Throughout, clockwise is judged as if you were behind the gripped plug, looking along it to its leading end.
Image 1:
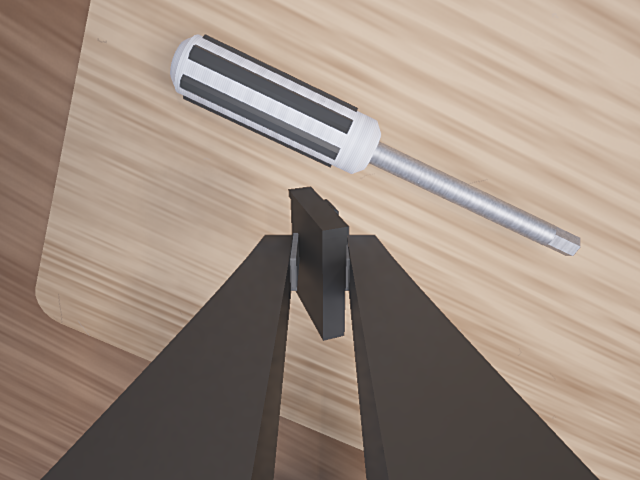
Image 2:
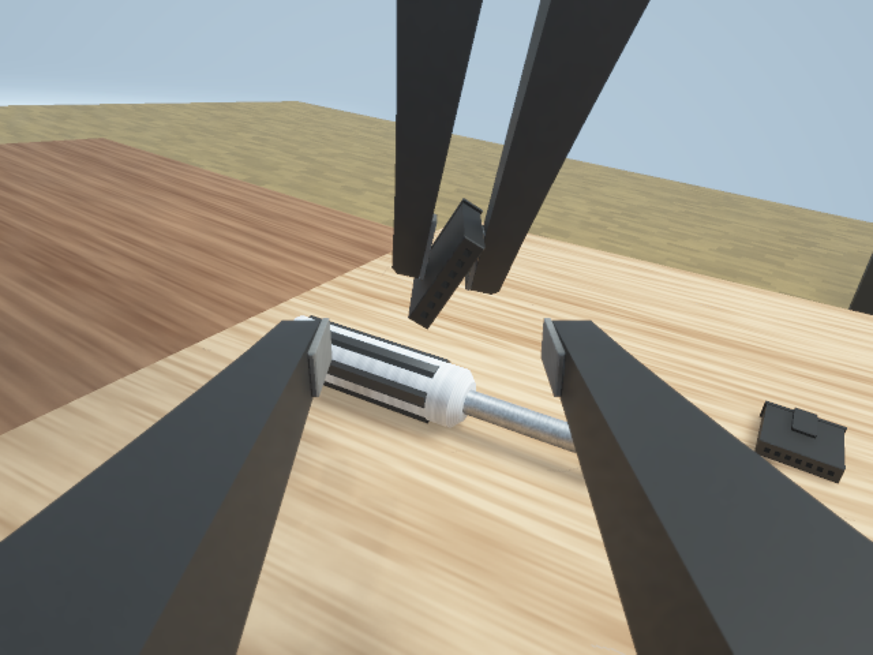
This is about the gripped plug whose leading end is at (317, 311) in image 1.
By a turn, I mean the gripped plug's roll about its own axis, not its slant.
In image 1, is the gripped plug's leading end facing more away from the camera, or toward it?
away
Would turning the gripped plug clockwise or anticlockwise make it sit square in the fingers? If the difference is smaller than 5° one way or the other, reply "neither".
clockwise
